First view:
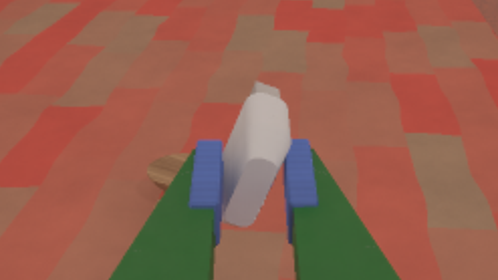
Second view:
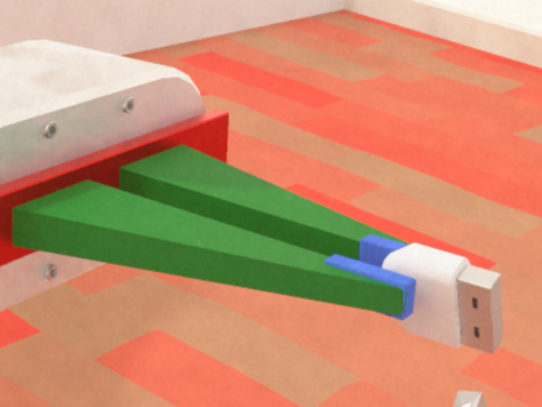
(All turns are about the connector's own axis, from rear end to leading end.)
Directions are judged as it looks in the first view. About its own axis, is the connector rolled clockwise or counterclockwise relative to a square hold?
Clockwise
